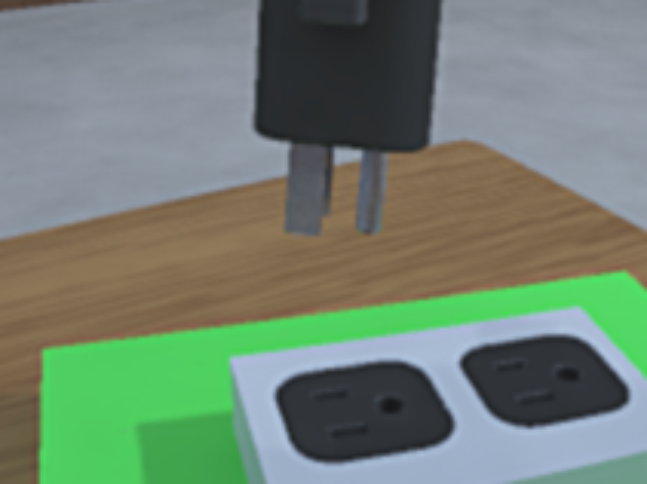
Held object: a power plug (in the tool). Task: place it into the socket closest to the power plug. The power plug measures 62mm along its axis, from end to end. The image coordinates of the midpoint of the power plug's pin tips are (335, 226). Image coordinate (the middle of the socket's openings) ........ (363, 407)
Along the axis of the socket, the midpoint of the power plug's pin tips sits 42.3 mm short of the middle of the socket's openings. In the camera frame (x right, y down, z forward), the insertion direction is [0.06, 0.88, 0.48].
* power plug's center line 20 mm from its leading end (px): (344, 117)
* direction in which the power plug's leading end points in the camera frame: [-0.04, 0.93, 0.36]
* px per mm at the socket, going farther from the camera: 2.9
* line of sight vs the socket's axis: 52.7 degrees
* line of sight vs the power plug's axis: 72.6 degrees
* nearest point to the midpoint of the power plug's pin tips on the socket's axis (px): (369, 221)
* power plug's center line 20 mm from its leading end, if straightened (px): (335, 121)
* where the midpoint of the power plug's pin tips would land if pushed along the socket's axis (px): (333, 413)

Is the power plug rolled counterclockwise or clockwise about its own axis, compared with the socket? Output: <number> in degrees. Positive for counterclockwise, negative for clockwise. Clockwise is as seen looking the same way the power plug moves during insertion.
-22.6

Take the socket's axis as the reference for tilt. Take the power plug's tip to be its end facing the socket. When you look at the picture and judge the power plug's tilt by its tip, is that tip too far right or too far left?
The tip is too far left.

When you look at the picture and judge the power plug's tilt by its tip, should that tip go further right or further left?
The tip should go further right.

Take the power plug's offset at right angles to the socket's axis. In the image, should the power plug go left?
No

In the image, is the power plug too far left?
Yes

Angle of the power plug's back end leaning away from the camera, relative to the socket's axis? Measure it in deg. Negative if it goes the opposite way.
8.3

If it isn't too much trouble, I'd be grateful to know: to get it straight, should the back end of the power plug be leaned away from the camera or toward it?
Toward
